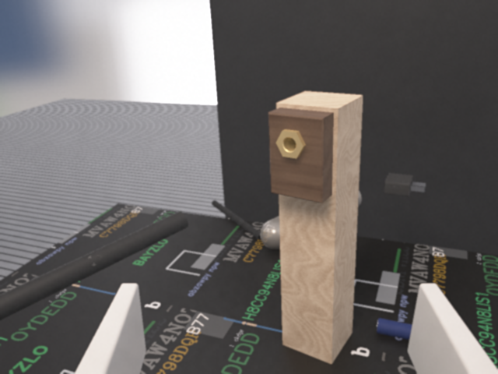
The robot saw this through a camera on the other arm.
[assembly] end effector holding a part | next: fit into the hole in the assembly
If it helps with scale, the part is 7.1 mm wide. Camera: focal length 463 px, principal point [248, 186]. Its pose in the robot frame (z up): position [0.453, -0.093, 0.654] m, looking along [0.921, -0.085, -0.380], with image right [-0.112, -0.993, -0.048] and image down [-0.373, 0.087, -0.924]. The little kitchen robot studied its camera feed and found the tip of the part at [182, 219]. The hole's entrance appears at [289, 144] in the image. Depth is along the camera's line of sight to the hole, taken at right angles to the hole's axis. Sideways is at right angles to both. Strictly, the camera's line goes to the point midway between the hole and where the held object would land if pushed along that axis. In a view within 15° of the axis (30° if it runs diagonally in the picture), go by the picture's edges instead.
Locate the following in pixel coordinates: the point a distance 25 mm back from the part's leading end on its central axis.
[125, 247]
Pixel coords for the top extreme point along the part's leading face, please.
[178, 211]
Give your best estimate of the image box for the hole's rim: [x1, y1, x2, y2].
[283, 137, 295, 151]
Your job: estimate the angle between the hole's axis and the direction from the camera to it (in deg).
33 deg
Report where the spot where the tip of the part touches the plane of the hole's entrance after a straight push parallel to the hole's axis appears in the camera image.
[292, 153]
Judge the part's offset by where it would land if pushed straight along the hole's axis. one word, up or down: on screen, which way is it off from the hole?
down
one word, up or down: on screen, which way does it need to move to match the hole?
up
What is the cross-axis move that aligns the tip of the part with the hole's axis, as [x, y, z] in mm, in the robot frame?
[1.3, 1.6, 4.4]
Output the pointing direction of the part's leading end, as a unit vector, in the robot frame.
[0.58, -0.81, 0.07]
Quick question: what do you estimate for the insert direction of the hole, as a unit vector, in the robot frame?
[0.77, -0.64, 0.00]
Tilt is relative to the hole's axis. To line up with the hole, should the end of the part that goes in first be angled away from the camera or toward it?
away
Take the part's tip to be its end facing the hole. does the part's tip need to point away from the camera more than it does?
yes
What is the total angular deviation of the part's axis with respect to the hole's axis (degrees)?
15 deg
